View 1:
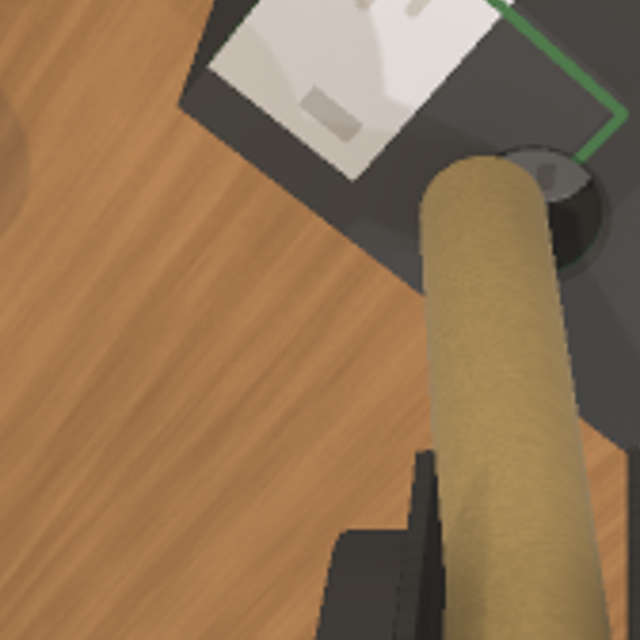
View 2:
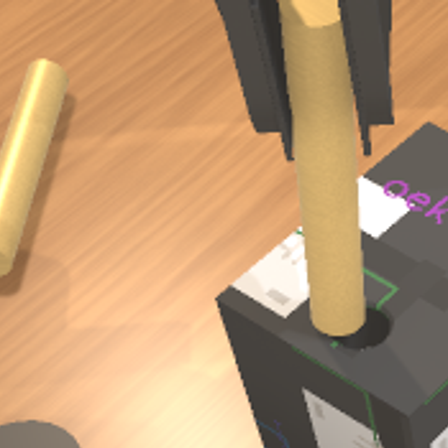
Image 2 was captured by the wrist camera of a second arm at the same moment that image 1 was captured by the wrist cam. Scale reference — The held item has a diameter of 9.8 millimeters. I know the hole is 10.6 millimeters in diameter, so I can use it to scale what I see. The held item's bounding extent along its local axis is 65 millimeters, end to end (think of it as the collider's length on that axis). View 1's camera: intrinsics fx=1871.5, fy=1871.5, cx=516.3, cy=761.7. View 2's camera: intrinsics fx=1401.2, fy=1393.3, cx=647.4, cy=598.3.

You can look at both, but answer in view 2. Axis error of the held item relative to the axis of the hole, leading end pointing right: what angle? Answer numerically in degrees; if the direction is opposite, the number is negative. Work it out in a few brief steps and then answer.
Leading end at (338, 316)
50 mm back along its center line: (320, 91)
If it were straight, that would be at (288, 92)
The difference has a component of 31.3 px right
At about 6.6 px/mm, that's 31.3 / 6.6 = 4.7 mm
Its back end leans asin(4.7 / 50) = 5° that way, so its leading end points left
Answer: -5
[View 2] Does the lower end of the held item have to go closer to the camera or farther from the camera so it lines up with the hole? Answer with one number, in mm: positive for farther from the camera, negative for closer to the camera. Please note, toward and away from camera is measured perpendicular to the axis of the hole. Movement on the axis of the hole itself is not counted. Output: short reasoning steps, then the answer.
View 2: leading end at (338, 316), hole at (361, 325)
View 1: leading end at (483, 215), hole at (534, 218)
Let g be the gap along the axis, d the offset away from view 2's camera, and s the offset to the right in view 2
s ≈ -3.7 mm
In view 2 it looks 2.3 mm out along the axis: 0.68 g + 0.73 d + 0.01 s = 2.3
In view 1 it looks 0.0 mm out along the axis: 0.48 g - 0.86 d - 0.17 s = 0.0
Solving: g = 1.7 mm, d = 1.7 mm
Answer: -1.7
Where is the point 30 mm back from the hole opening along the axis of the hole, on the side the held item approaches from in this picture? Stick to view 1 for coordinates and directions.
(523, 441)
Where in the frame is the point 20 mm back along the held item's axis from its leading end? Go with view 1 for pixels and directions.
(497, 356)
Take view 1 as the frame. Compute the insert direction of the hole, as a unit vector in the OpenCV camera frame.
[0.03, -0.70, 0.71]
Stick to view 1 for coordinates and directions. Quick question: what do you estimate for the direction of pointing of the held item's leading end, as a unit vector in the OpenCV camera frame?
[-0.06, -0.70, 0.71]
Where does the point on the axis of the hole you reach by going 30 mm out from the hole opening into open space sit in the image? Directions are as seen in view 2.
(336, 202)
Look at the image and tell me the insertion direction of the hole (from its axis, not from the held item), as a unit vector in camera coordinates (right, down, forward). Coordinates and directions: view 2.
[-0.04, 0.52, 0.86]
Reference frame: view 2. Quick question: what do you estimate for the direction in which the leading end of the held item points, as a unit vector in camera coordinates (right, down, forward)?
[-0.13, 0.53, 0.84]
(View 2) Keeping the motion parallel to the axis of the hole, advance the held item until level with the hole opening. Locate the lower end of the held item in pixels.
(339, 322)
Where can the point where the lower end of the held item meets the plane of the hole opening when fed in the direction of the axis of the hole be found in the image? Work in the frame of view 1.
(484, 205)
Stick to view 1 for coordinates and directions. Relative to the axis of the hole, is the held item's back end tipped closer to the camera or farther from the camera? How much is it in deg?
1 degree closer
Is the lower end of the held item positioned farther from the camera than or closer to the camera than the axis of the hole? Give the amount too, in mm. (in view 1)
0.7 mm closer
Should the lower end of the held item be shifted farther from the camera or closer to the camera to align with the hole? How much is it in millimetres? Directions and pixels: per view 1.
0.7 mm farther
